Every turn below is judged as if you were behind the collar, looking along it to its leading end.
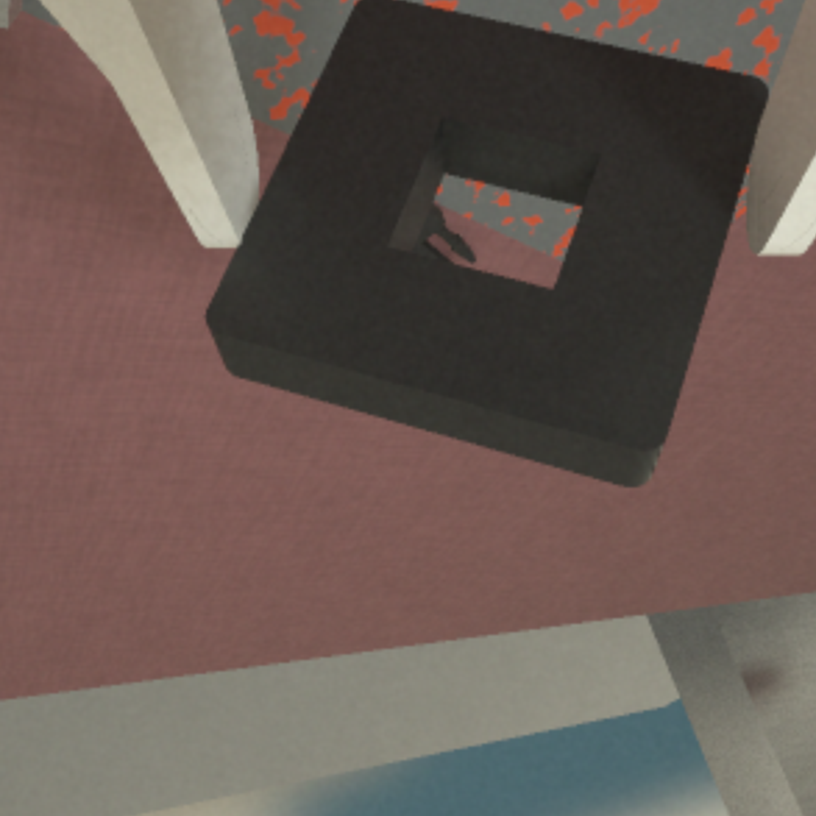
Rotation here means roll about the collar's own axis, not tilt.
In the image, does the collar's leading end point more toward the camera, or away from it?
Away
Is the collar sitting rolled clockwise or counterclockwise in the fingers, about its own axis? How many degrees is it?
16° clockwise
